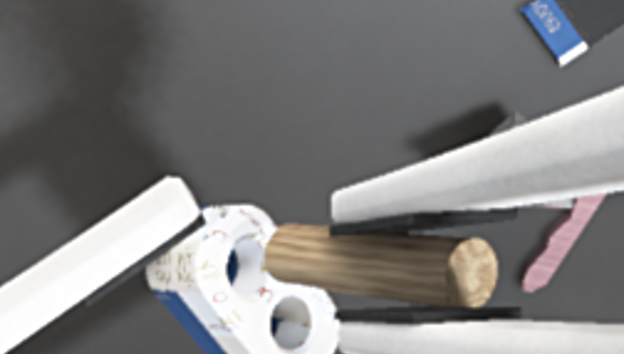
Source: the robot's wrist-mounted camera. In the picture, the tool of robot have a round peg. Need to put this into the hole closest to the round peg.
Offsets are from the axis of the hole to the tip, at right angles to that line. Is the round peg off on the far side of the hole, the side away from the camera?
No
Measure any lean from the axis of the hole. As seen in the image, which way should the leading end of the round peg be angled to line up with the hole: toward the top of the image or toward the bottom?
bottom
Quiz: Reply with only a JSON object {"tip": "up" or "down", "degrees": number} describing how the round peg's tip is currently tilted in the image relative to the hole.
{"tip": "up", "degrees": 4}
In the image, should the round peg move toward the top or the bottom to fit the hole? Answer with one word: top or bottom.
bottom
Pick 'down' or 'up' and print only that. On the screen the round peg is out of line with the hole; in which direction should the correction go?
down
